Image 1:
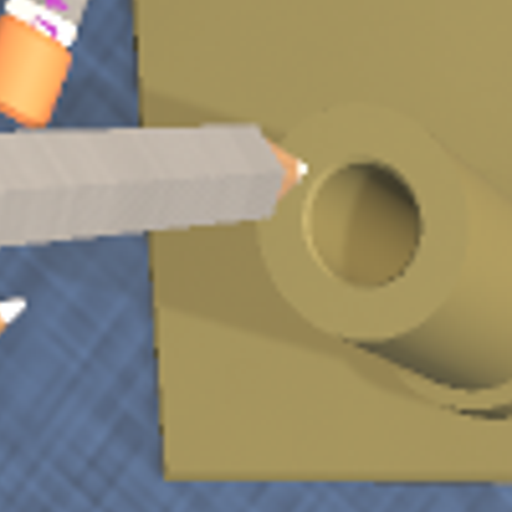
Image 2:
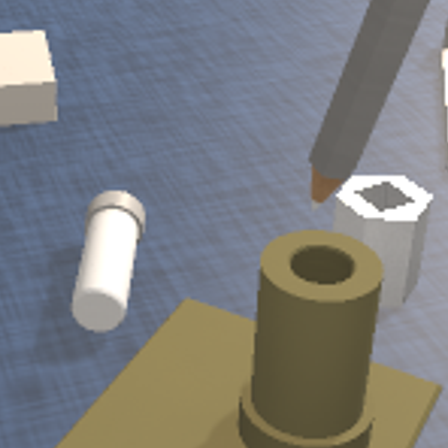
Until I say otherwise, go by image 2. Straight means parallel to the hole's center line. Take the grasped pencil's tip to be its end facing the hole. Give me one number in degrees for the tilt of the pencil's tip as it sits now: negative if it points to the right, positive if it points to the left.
+12°
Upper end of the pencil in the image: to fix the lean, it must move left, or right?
left
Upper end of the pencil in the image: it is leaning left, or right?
right
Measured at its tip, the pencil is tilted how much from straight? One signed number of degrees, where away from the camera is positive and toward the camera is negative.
+11°
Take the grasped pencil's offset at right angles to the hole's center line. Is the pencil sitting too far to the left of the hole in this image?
Yes
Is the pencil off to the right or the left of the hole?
It's off to the left.
